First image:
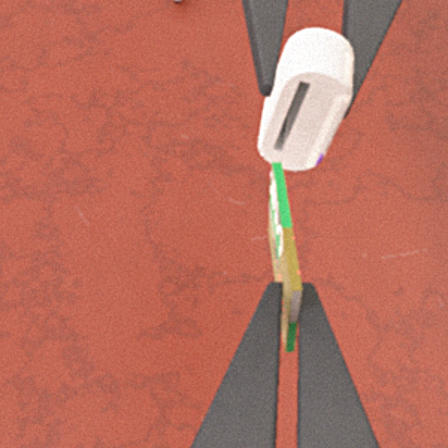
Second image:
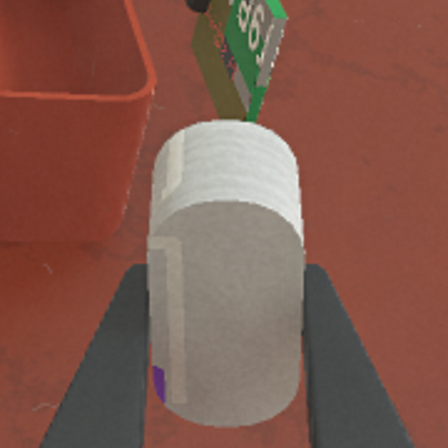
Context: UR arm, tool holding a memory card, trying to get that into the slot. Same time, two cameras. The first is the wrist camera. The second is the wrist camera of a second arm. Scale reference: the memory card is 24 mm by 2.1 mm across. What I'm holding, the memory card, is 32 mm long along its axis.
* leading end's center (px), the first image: (274,197)
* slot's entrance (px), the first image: (290,118)
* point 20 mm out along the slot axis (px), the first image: (282,176)
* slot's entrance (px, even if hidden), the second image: (252,227)
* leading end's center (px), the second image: (260,89)
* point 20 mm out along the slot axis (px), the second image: (249,135)
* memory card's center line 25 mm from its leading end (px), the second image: (221,3)
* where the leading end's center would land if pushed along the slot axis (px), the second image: (265,215)
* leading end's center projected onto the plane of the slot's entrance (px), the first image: (286,111)
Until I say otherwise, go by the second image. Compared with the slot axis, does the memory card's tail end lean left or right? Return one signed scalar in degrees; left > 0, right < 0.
13
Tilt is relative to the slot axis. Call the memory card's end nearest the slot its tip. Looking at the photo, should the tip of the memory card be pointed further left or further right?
It should be pointed further left.
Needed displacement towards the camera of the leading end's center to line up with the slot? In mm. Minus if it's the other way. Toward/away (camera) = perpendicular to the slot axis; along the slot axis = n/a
-2
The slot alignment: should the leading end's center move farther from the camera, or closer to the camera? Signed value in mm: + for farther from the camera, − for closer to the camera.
2
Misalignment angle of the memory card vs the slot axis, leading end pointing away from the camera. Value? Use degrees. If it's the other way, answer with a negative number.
1
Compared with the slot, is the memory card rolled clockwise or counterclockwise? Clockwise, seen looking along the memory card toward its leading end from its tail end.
counterclockwise
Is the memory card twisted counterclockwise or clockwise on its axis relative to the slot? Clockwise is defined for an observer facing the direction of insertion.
counterclockwise
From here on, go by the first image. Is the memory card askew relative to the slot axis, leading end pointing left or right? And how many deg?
left, 13 deg
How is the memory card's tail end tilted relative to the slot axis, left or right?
right
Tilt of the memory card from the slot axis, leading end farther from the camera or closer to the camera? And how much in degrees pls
closer, 2 deg
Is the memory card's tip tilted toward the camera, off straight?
Yes.
